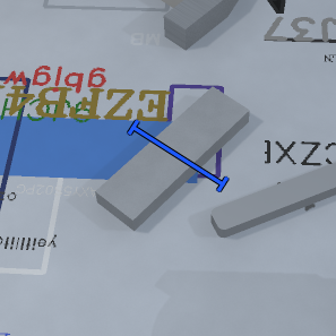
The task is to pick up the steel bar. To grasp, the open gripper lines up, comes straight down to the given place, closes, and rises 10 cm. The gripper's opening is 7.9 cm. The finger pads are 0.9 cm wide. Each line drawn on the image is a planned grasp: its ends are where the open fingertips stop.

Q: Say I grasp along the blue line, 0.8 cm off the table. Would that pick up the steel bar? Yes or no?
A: Yes
